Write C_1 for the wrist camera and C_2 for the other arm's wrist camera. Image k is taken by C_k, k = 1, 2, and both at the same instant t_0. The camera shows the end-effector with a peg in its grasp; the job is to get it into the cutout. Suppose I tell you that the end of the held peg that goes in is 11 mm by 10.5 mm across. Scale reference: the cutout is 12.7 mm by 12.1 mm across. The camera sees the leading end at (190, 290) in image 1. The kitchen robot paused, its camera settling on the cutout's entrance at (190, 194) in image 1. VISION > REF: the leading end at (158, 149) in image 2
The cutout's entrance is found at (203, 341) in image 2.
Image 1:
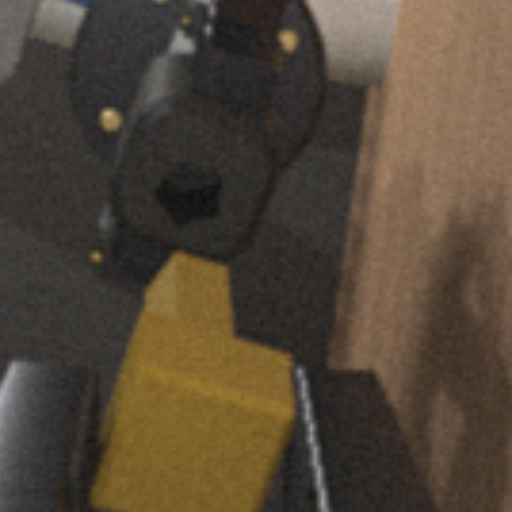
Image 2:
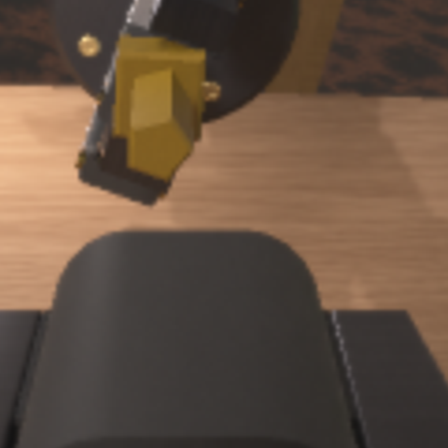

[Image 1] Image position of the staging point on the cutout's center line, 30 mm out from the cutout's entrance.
(188, 248)
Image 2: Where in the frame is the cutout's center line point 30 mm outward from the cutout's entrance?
(200, 243)
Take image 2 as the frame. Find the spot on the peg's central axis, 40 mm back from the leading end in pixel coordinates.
(159, 89)
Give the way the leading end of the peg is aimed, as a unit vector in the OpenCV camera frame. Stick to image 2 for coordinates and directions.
[0.02, 0.36, -0.93]
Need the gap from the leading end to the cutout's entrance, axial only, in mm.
66.9 mm
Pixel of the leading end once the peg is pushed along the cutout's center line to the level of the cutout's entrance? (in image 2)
(146, 325)
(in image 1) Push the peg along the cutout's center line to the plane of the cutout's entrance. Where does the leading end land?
(193, 159)
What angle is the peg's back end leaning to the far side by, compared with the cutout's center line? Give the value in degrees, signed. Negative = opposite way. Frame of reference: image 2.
0.4
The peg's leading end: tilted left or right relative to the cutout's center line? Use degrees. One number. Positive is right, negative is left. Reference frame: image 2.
0.9
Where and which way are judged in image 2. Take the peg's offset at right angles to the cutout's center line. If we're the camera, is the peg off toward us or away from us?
toward us
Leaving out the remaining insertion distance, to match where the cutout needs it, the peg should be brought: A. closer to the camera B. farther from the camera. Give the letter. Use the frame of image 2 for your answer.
B
